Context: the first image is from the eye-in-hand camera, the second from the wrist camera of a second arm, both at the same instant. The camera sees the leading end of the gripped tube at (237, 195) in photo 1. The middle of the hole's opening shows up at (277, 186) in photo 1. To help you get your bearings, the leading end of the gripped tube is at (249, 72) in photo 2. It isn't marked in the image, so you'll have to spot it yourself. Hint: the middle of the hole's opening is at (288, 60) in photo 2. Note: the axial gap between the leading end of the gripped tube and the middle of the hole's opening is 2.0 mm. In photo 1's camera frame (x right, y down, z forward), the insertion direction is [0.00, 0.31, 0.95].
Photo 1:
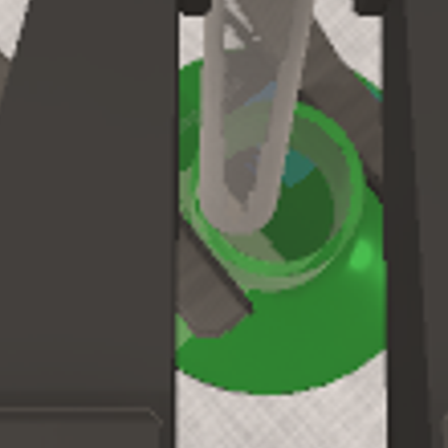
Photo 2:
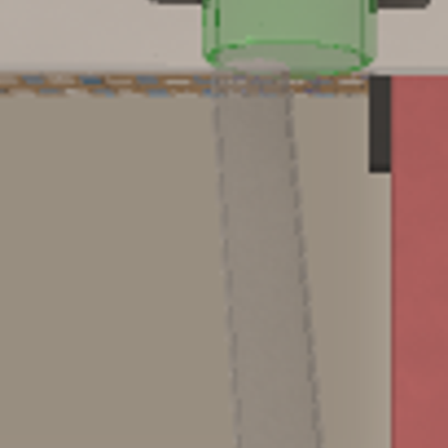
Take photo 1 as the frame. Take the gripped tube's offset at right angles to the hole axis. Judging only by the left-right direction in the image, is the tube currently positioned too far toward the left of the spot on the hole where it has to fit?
Yes

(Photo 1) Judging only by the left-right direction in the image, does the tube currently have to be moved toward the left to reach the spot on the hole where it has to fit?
No

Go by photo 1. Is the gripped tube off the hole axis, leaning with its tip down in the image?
yes

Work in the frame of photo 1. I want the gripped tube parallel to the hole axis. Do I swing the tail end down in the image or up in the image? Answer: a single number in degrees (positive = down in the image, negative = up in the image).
9.2

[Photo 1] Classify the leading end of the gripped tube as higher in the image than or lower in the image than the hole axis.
lower

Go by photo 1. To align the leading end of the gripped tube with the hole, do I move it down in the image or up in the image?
up
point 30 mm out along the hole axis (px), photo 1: (289, 154)
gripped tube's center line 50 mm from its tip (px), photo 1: (253, 56)
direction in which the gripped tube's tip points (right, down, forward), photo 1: [-0.01, 0.46, 0.89]
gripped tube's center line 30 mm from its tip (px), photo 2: (269, 326)
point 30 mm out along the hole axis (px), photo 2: (283, 310)
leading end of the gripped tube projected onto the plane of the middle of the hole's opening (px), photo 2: (250, 56)
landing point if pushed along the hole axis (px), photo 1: (237, 197)
